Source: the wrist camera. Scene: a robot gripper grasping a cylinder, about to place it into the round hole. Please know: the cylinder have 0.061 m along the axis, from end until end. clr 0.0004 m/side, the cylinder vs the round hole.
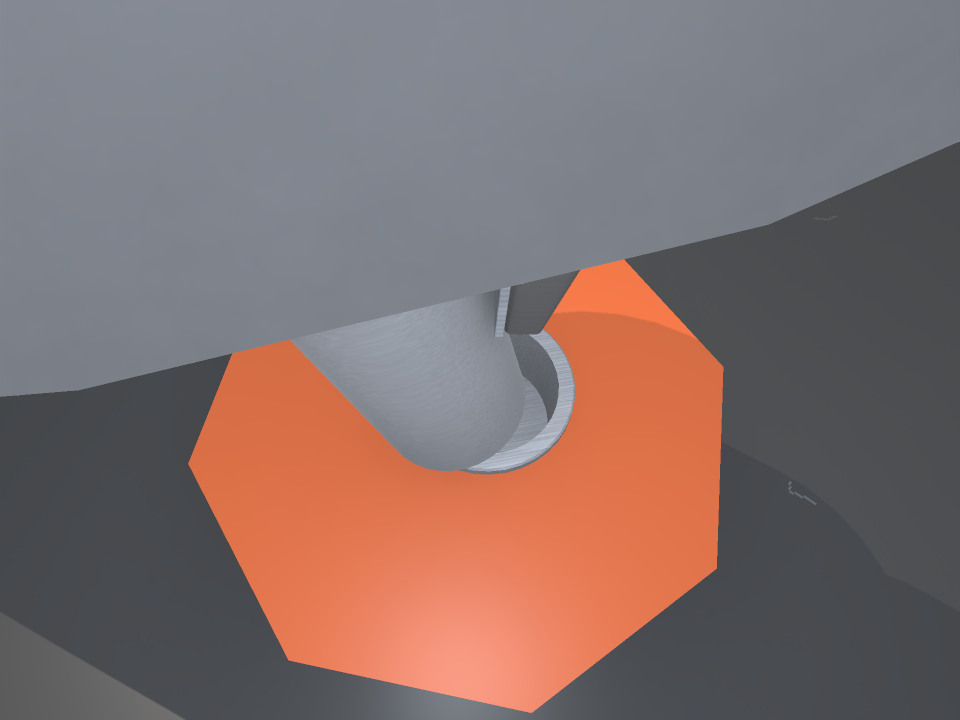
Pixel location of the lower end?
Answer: [451, 399]

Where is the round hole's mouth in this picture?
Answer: [486, 384]

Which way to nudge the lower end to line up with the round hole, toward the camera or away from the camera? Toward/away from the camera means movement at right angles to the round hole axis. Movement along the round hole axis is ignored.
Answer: away

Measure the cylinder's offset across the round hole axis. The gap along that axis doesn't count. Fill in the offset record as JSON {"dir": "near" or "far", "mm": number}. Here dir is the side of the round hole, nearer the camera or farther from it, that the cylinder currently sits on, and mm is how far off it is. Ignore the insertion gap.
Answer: {"dir": "near", "mm": 5.2}

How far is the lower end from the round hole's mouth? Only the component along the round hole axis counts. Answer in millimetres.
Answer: 4.1 mm

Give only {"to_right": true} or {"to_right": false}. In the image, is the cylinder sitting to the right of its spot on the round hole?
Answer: {"to_right": false}

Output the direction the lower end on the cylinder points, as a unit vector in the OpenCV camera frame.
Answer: [0.20, 0.42, 0.89]

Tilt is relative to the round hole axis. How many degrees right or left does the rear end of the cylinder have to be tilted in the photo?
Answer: 12.4° right.

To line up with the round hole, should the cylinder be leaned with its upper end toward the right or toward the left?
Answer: Its upper end should be leaned toward the right.

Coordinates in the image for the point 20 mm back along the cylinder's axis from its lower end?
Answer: [424, 353]

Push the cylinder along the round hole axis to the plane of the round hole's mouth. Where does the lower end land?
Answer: [451, 407]

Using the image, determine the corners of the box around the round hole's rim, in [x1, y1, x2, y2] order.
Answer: [413, 321, 558, 453]

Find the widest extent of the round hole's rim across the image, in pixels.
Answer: 145

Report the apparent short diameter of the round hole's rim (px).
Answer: 131

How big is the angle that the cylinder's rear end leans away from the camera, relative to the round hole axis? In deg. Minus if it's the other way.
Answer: -1.2
